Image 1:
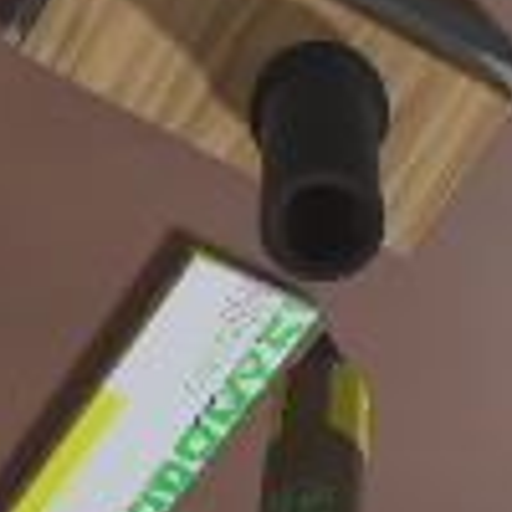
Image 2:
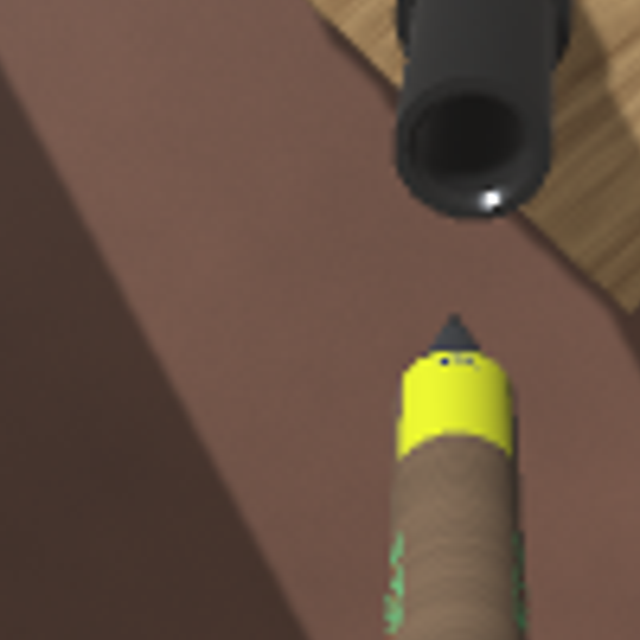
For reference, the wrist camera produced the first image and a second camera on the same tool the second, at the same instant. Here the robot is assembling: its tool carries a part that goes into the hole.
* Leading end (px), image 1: [324, 334]
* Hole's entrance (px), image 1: [321, 226]
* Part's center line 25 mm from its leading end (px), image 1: [314, 468]
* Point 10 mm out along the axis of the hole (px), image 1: [322, 265]
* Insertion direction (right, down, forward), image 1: [0.02, -0.45, 0.90]
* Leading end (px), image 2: [454, 319]
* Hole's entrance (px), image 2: [472, 149]
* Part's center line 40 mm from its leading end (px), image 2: [457, 613]
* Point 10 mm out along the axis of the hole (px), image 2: [469, 196]
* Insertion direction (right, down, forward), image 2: [0.02, -0.45, 0.90]
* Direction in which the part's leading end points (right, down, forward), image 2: [-0.03, -0.46, 0.89]
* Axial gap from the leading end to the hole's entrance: 29.4 mm
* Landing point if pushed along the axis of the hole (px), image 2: [467, 168]
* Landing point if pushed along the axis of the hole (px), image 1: [321, 211]

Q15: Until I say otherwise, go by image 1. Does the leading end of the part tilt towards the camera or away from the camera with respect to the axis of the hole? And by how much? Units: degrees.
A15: 0°

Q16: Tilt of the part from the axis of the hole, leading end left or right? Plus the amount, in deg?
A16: Right, 3°

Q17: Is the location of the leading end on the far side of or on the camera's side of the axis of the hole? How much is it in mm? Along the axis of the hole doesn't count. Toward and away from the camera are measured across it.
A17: Camera's side, 2.1 mm

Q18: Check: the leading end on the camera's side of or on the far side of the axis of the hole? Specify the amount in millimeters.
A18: Camera's side, 2.1 mm

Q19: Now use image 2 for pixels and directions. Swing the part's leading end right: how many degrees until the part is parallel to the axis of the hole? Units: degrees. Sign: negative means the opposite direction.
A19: 3

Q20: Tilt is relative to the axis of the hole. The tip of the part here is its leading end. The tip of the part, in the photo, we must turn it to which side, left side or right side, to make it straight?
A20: right
